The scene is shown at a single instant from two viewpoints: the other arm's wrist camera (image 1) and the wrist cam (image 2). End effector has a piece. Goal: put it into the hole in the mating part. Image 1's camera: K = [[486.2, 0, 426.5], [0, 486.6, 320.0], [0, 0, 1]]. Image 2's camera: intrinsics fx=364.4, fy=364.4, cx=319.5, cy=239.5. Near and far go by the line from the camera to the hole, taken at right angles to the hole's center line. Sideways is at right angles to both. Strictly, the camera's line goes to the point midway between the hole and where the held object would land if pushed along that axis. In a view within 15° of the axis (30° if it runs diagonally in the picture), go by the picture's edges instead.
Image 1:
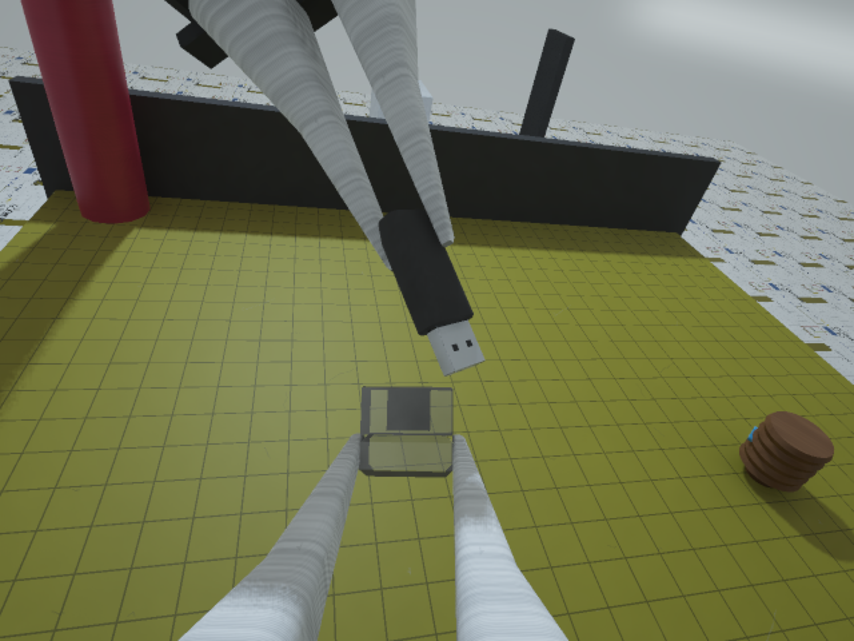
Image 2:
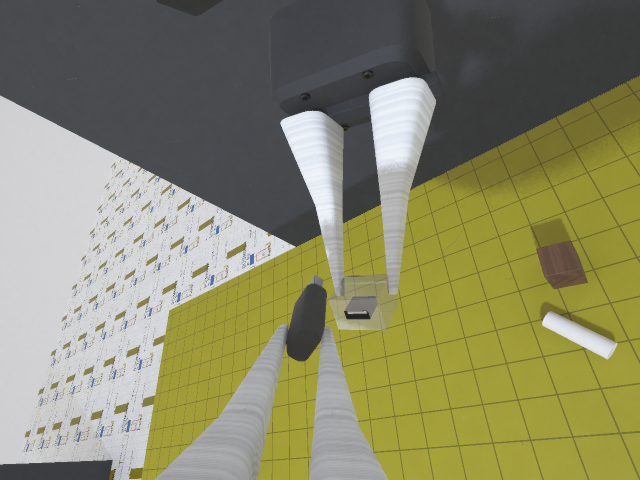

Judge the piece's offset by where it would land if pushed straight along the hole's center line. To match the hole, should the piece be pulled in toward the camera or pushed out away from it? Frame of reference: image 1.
Pushed out
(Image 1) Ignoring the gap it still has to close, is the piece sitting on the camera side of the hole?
Yes
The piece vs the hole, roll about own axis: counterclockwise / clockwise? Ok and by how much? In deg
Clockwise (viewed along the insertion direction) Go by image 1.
counterclockwise, 41°
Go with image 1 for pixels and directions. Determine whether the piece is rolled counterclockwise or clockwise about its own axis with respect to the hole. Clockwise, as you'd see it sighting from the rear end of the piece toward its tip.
counterclockwise
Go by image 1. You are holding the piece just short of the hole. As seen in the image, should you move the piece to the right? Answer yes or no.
No
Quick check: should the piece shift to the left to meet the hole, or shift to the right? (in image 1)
It should shift to the left.
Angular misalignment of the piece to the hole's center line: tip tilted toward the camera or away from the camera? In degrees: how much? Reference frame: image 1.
away, 1°
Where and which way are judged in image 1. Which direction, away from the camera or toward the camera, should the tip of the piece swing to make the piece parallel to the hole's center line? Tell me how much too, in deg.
toward, 1°
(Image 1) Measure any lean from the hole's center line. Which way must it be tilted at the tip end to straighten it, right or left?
left
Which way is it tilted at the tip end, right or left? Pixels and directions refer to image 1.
right
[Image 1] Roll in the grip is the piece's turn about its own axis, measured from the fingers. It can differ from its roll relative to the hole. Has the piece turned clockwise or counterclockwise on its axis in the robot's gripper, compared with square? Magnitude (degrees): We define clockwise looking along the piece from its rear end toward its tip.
clockwise, 30°
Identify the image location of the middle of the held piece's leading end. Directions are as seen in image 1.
(465, 368)
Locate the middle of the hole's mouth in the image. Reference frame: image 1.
(409, 388)
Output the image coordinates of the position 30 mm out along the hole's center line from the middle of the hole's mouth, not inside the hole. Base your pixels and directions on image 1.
(411, 289)
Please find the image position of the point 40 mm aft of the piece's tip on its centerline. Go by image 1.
(407, 231)
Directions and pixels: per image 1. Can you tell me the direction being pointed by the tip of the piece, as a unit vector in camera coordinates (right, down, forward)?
[0.38, 0.91, -0.17]
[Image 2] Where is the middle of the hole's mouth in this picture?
(356, 315)
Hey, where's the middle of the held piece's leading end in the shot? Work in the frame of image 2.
(312, 286)
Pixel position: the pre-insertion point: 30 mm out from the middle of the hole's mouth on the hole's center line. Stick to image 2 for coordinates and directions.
(332, 360)
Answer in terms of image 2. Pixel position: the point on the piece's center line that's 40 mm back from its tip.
(304, 338)
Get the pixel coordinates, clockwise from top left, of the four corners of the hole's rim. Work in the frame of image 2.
(343, 310), (367, 310), (370, 319), (346, 319)
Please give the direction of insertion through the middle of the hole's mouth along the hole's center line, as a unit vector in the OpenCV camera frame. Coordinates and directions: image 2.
[0.41, -0.43, 0.80]
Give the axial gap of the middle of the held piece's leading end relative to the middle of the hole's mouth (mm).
4.0 mm
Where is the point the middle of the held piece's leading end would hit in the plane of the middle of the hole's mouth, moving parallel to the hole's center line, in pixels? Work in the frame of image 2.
(316, 282)
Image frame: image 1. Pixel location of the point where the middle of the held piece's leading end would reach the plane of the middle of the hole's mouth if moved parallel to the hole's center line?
(465, 384)
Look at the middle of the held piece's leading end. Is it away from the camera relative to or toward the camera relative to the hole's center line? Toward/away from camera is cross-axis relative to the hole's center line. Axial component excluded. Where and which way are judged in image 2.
toward
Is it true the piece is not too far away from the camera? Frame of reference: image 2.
Yes
